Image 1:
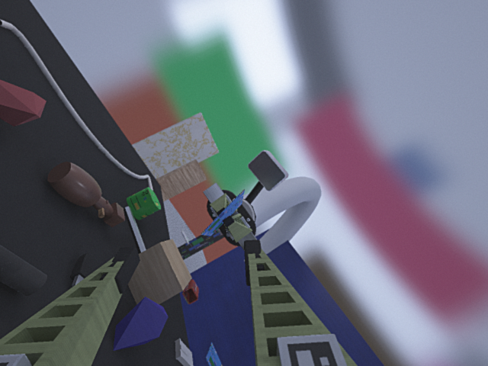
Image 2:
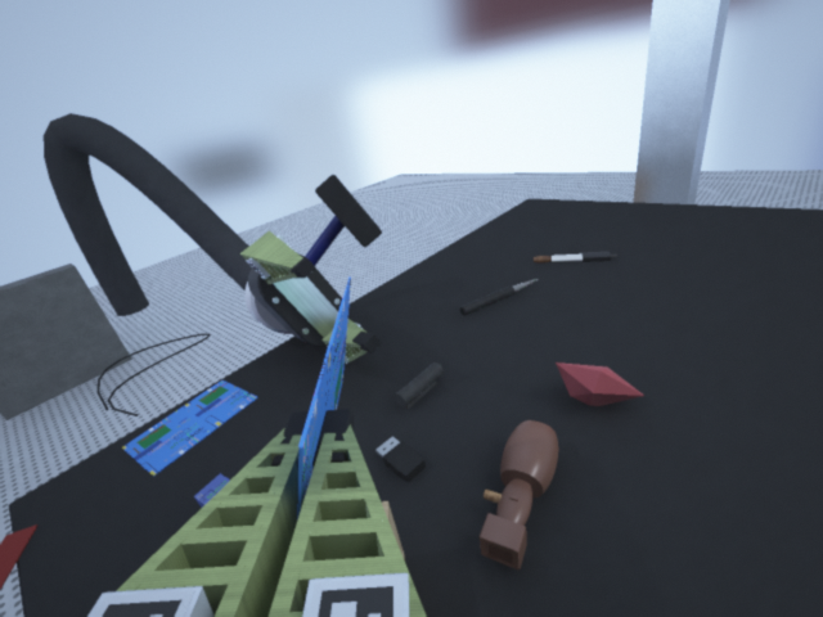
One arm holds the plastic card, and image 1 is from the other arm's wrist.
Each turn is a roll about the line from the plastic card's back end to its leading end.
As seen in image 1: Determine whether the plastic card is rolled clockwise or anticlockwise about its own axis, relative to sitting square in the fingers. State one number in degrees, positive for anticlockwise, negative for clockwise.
+10.7
